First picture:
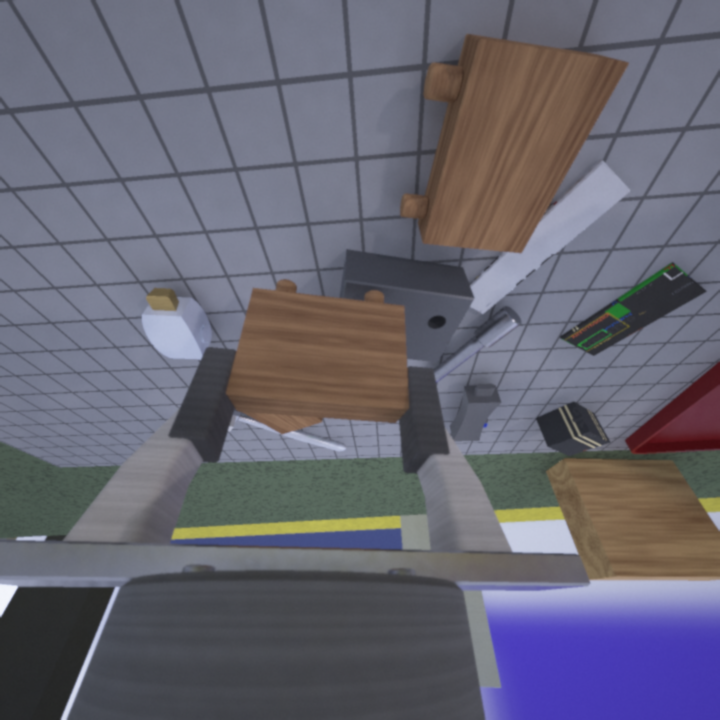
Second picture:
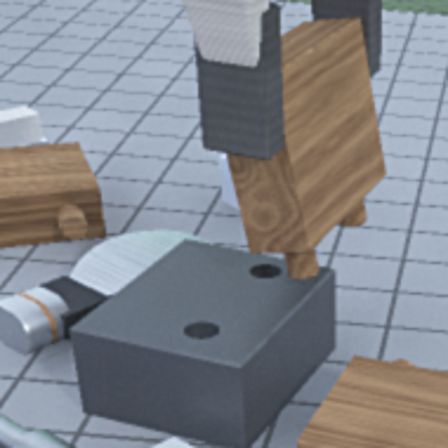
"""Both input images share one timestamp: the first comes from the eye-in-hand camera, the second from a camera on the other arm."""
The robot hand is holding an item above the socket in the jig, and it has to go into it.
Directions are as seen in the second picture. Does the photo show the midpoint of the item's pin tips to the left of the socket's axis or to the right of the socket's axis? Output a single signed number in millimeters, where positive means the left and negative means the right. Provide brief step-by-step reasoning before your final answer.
Leading end at (330, 247), socket at (235, 299)
Gap along the axis ≈ 2.8 mm
Pushed straight in, it lands at (330, 258)
Its miss has a component of 96.4 px to the right
Scale that way ≈ 4.05 px/mm
Offset = 96.4 / 4.05 = 23.8 mm
Final answer: -23.8

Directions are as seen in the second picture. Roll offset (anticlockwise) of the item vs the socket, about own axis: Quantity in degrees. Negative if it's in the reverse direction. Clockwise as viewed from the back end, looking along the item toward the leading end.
+1

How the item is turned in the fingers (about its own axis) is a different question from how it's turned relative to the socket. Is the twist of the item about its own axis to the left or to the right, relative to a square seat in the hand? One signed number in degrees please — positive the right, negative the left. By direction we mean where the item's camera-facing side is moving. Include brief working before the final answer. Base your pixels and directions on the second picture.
Across its leading end, its midline runs from (316, 248) to (343, 247)
Square in the fingers, that would run from (316, 248) to (343, 247)
So it's rolled about 0°
Final answer: 0

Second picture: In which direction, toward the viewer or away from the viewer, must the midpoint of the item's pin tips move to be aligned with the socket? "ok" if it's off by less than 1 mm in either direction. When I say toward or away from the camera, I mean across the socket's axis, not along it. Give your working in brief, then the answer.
The second picture: leading end at (330, 247), socket at (235, 299)
The first picture: leading end at (331, 290), socket at (399, 317)
Let g be the gap along the axis, d the offset away from the second picture's camera, and s the offset to the right in the second picture
s ≈ 23.8 mm
In the second picture it looks 12.4 mm out along the axis: 0.89 g + 0.45 d - 0.02 s = 12.4
In the first picture it looks -25.0 mm across the axis (right is positive): -1.0 d - 0.08 s = -25.0
Solving: g = 2.8 mm, d = 23.1 mm
Final answer: toward

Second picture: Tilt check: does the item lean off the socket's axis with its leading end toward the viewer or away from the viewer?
toward

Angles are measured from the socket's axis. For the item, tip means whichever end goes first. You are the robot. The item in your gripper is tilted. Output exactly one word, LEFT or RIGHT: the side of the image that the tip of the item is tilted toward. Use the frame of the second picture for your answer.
RIGHT
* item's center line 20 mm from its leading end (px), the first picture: (327, 333)
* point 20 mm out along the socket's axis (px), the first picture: (404, 351)
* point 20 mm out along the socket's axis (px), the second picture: (229, 219)
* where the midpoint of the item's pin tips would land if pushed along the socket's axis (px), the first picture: (331, 286)
